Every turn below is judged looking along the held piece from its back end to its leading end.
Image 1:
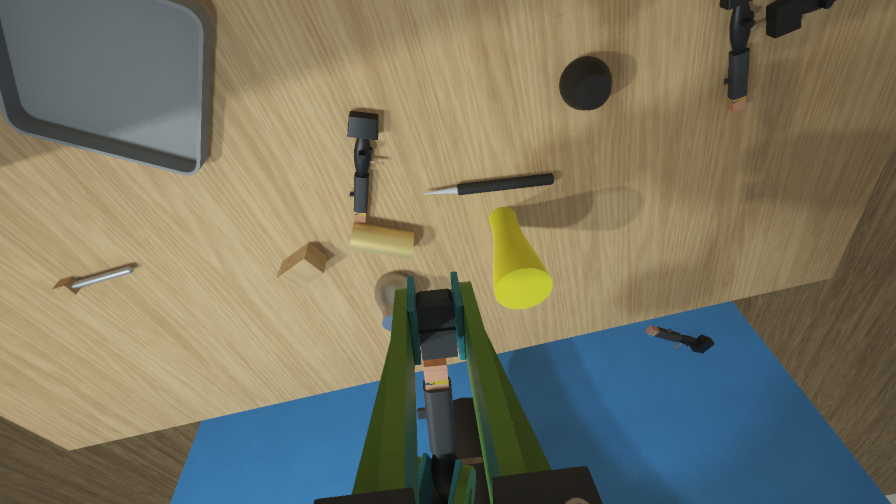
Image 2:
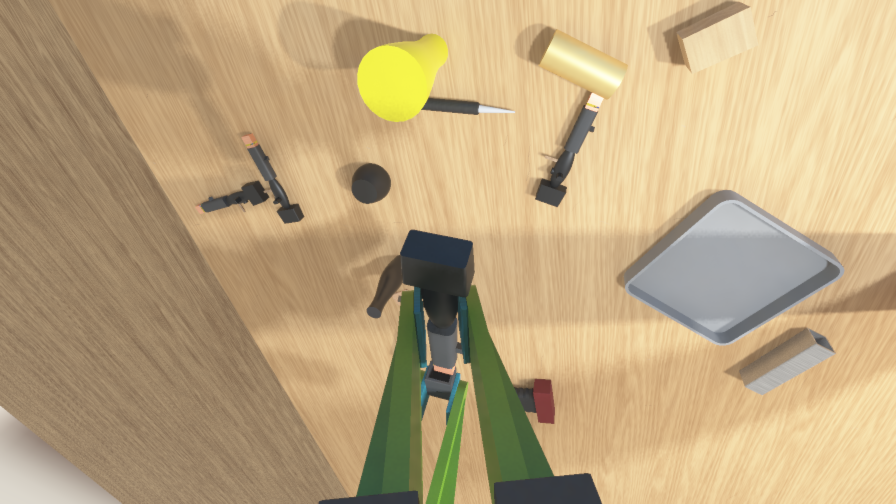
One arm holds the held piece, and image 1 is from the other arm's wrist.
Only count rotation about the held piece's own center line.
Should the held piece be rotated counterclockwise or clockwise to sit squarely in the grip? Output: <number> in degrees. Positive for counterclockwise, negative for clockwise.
20
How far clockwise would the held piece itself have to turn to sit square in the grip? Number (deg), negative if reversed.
-20
